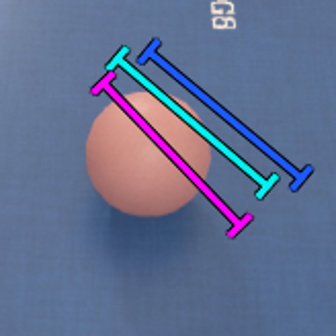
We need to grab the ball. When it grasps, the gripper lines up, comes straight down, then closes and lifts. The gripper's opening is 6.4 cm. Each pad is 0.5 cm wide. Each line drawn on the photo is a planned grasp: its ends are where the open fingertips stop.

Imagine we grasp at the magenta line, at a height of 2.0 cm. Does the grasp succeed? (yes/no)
yes
